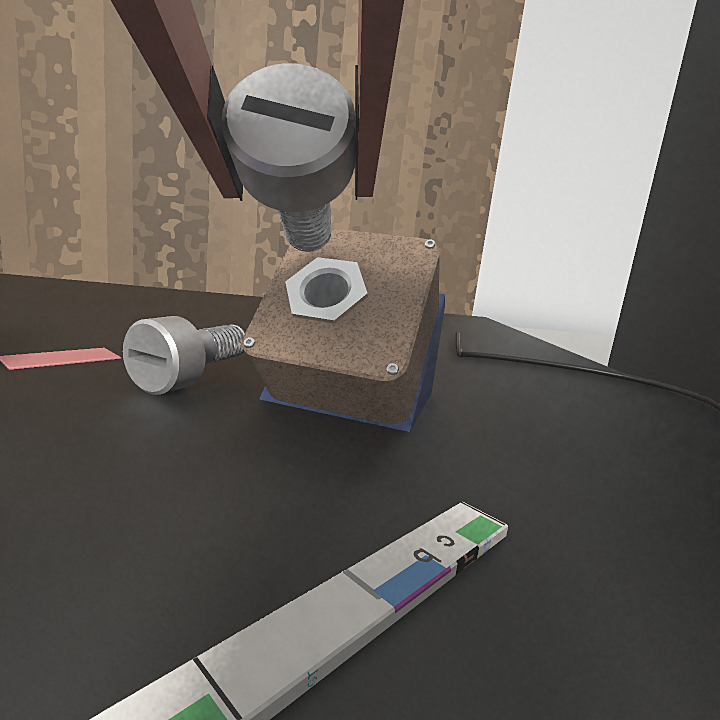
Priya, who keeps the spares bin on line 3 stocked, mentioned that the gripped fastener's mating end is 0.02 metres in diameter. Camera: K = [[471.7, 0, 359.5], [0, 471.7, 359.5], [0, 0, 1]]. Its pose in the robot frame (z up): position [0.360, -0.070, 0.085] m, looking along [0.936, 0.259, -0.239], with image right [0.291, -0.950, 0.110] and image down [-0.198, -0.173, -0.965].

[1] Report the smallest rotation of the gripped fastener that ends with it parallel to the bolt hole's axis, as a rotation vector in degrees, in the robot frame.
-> [-9, 16, -9]
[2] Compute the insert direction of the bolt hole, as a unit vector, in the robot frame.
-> [0.71, 0.00, -0.71]
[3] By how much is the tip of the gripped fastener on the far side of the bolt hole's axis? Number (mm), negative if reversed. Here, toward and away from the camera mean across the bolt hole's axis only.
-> 1.2
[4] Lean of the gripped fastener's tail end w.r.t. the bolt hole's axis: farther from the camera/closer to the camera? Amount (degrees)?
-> 21 deg closer
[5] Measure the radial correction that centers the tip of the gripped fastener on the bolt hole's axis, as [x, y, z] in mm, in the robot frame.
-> [-0.6, -0.9, -0.6]
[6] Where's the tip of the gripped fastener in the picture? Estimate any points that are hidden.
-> (308, 231)
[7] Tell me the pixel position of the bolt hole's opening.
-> (325, 287)
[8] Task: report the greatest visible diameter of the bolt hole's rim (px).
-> 45
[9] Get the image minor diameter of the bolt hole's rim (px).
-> 33
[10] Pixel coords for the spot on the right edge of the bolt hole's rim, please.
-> (347, 281)
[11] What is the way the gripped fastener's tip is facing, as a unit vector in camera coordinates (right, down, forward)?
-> [-0.02, 0.24, 0.97]
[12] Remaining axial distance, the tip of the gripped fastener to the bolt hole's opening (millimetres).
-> 33.5 mm
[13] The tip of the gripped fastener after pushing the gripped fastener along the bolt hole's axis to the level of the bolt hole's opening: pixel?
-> (324, 285)
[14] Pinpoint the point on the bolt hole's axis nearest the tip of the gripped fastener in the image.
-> (309, 232)
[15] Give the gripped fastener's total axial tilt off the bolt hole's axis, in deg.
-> 21
